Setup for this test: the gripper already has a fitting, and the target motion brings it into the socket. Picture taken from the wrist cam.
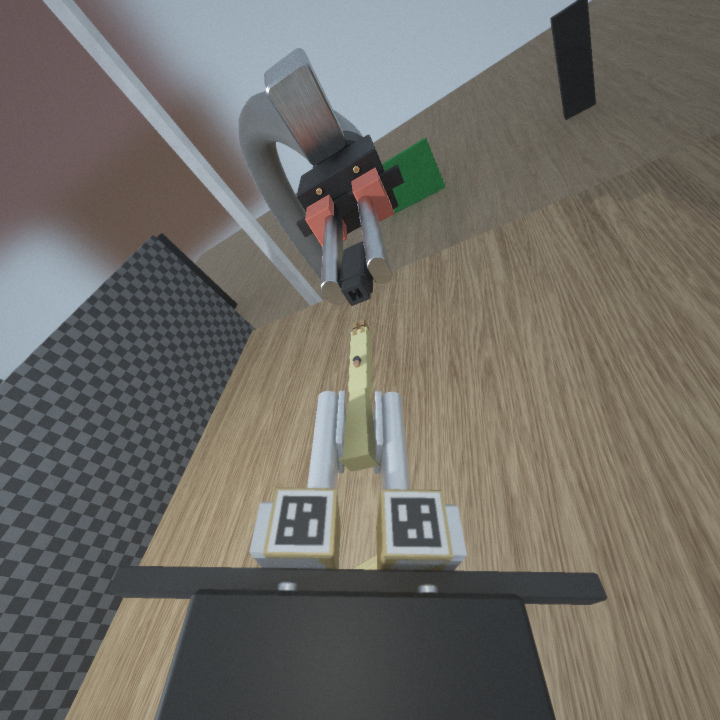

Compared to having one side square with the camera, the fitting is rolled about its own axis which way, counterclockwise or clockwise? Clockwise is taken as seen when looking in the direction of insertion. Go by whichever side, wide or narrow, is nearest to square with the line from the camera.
counterclockwise
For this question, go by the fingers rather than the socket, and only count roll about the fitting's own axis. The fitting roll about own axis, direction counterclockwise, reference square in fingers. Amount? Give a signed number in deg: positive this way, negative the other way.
26
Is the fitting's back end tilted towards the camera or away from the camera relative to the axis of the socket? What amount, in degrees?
towards, 1°
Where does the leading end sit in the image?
(361, 324)
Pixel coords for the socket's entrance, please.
(355, 294)
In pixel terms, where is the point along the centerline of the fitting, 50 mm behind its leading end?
(360, 407)
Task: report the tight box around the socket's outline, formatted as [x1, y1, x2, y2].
[348, 288, 363, 301]
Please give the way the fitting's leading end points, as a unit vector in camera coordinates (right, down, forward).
[0.01, -0.72, 0.69]
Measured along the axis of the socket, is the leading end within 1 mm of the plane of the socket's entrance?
no
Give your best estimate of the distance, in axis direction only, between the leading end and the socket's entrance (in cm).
2.6 cm
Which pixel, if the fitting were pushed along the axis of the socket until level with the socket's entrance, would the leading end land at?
(362, 293)
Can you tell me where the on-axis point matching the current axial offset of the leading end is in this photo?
(353, 326)
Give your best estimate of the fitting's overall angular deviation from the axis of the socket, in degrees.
1°
